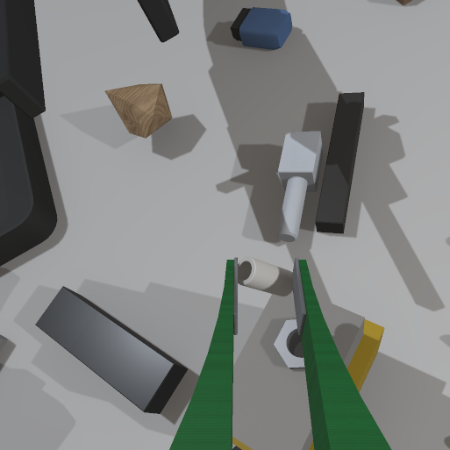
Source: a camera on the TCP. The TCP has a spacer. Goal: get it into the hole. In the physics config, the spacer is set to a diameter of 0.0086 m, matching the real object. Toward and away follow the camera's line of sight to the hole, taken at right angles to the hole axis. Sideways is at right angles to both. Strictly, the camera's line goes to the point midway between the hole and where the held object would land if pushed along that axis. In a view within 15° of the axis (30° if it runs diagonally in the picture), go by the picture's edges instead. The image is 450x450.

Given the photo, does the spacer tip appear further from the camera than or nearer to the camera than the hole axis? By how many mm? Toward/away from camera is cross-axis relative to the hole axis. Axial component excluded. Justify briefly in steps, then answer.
Bottom at (284, 283), hole at (301, 342)
Gap along the axis ≈ 28.7 mm
Pushed straight in, it lands at (297, 309)
Its miss has a component of 31.2 px further from the camera
Scale that way ≈ 2.57 px/mm
Offset = 31.2 / 2.57 = 12.1 mm
=> further, 12.1 mm
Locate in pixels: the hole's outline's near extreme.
(308, 356)
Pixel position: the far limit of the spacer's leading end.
(280, 272)
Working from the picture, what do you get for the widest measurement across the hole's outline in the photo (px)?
30 px
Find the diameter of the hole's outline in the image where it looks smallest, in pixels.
30 px
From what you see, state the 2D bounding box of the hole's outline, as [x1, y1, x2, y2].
[286, 327, 316, 357]
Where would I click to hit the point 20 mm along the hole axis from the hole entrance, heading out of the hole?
(293, 329)
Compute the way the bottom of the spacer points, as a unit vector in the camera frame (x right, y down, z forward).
[0.74, 0.20, 0.65]
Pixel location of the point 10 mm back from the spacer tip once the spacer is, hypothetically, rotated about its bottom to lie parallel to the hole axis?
(279, 271)
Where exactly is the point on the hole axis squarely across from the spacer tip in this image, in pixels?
(289, 322)
